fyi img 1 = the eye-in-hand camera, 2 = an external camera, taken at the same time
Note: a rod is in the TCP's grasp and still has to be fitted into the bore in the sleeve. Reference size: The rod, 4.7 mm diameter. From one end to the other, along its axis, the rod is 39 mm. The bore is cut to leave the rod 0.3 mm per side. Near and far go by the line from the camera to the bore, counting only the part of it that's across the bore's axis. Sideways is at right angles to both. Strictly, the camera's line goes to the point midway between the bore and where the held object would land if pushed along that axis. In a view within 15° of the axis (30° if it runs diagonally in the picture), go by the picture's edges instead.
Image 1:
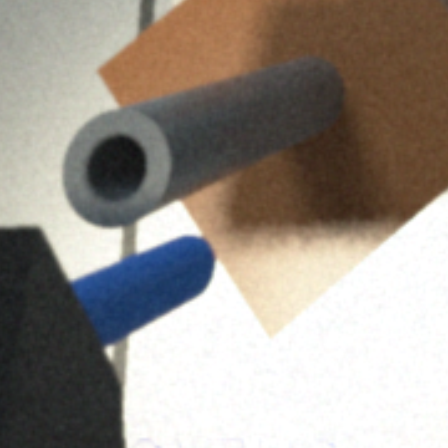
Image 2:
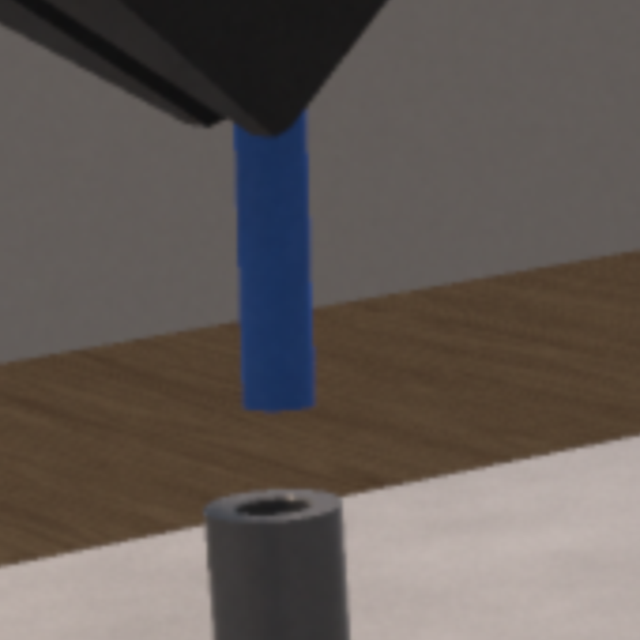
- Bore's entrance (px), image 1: (116, 168)
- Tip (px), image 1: (186, 267)
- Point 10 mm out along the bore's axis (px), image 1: (49, 193)
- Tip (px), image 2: (278, 405)
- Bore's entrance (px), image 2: (272, 505)
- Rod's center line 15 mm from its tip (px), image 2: (271, 176)
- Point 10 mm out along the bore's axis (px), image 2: (263, 363)
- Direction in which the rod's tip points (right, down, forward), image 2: [0.04, 0.99, 0.16]
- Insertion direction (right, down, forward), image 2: [0.08, 0.98, 0.20]
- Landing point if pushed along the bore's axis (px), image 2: (288, 547)
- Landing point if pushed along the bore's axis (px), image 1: (237, 235)
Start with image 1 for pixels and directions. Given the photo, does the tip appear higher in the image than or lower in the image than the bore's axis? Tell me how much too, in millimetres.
Lower, 9 mm
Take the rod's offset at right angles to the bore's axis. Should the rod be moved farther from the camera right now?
Yes
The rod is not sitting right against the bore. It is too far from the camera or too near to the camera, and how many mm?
Too near to the camera, by 8 mm.
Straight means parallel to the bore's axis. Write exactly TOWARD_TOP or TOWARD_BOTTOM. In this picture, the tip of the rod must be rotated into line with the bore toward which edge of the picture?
TOWARD_TOP
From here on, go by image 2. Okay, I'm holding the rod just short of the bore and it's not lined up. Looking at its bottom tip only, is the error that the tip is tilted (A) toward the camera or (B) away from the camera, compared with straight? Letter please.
A
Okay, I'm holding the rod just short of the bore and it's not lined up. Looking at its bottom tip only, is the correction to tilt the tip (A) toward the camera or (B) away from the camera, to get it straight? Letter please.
B
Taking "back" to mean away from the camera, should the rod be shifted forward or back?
back
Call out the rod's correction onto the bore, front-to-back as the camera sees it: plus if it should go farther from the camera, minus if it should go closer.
+12 mm
